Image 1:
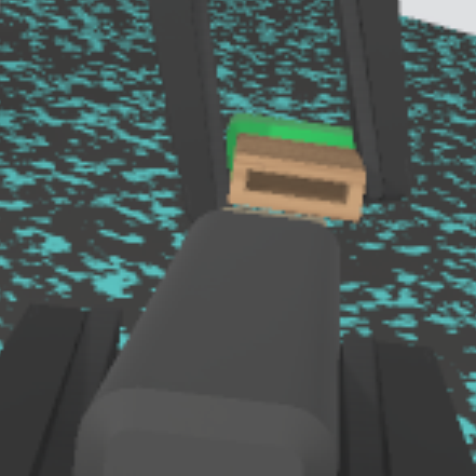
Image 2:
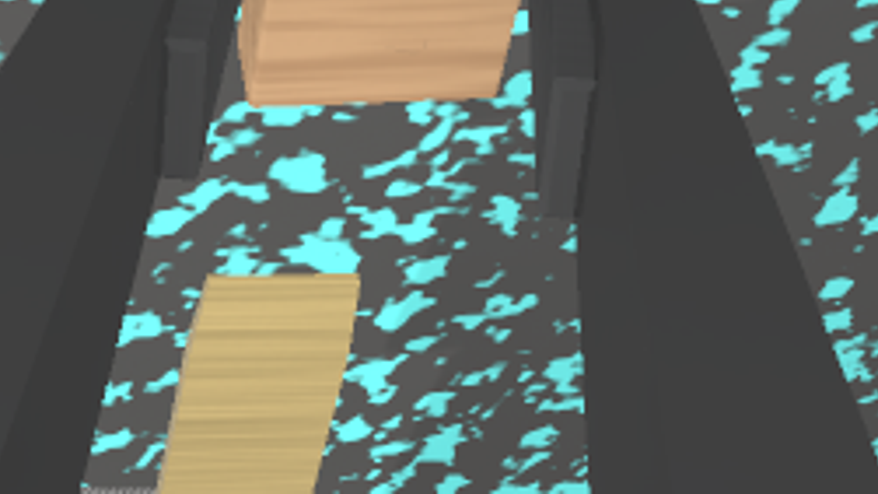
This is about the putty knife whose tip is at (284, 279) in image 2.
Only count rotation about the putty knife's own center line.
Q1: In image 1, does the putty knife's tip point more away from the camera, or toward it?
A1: Away
